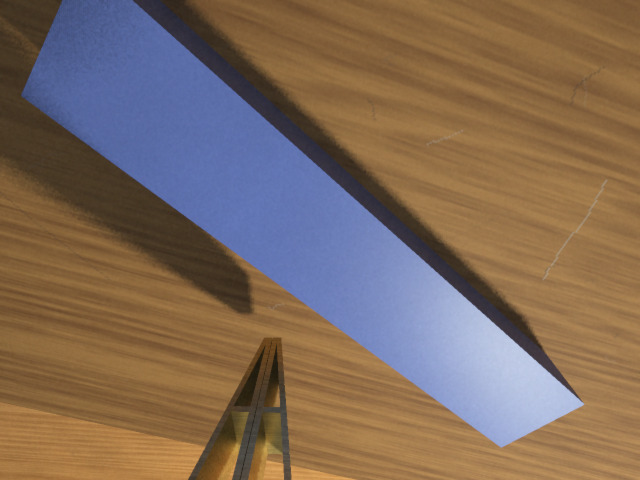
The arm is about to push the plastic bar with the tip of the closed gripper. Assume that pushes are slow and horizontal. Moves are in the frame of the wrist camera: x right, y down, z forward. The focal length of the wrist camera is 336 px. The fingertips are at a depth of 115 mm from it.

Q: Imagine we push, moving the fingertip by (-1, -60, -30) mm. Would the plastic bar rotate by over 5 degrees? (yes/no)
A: yes

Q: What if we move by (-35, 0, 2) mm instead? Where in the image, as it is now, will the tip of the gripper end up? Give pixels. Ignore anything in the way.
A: (175, 354)
